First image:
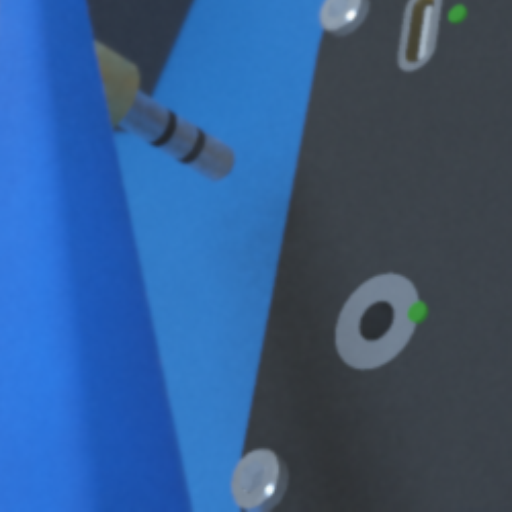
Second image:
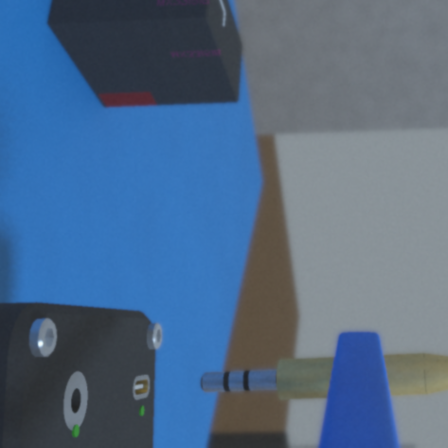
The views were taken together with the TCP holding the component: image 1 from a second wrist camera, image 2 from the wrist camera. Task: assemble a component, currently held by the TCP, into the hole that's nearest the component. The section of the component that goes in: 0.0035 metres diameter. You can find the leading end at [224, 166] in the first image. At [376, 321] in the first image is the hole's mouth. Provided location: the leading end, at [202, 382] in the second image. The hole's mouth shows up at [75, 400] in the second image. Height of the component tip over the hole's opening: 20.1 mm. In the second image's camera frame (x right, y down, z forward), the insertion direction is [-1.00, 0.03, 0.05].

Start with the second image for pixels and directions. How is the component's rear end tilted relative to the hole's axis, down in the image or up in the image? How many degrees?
1 degree up

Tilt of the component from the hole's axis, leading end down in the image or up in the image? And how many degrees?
1 degree down

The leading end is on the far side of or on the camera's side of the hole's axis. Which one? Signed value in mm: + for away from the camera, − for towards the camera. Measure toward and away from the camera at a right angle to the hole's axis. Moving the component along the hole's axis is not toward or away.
+6

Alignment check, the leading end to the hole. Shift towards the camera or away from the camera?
Towards

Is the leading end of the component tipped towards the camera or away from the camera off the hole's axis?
Away

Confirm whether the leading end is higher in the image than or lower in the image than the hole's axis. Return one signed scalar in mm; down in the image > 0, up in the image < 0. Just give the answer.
-3

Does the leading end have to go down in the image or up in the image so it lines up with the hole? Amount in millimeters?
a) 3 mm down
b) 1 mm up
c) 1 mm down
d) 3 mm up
a

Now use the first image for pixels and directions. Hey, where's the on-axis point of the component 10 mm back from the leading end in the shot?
[144, 117]

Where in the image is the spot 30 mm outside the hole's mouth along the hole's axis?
[152, 164]

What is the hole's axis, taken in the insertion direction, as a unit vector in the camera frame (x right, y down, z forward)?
[0.73, 0.54, 0.42]

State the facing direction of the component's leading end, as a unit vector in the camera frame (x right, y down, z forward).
[0.76, 0.48, 0.43]

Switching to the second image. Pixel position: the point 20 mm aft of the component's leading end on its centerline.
[314, 377]

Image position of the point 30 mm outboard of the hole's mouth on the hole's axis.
[252, 397]

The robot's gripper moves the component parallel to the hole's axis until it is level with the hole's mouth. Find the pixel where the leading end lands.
[90, 384]

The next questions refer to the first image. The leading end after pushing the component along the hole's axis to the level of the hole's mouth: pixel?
[366, 267]
